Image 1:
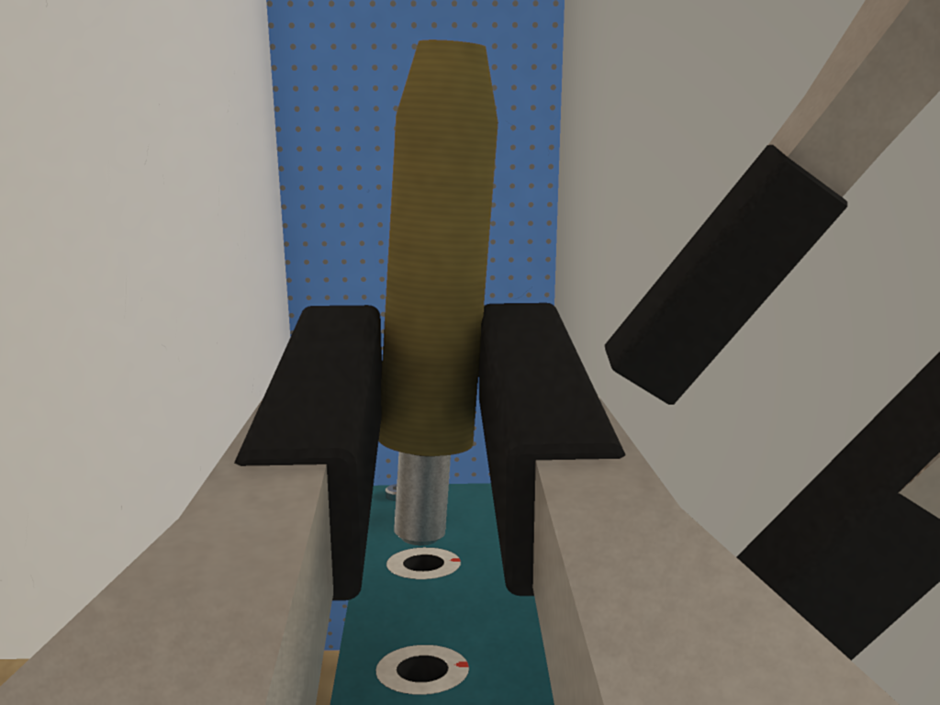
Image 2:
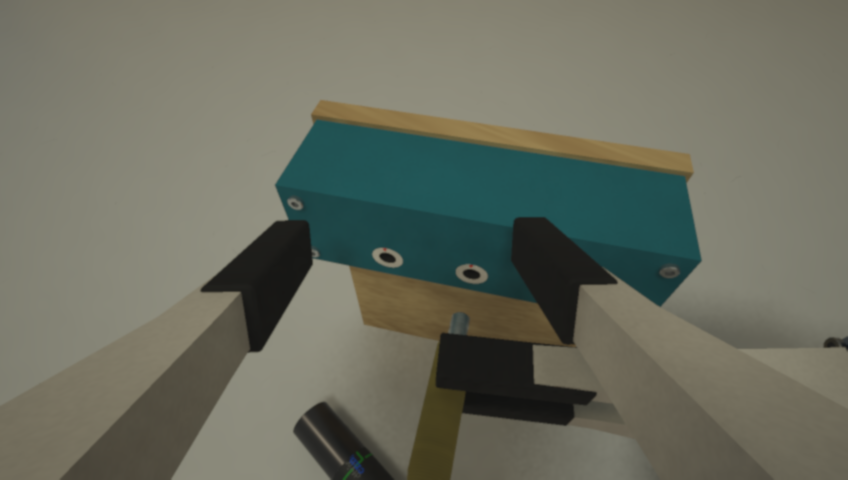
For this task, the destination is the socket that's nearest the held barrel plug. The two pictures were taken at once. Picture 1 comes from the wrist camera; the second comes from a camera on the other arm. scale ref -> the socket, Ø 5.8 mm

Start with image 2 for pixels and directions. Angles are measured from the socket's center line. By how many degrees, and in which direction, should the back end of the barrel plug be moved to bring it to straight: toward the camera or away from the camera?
5°, away from the camera
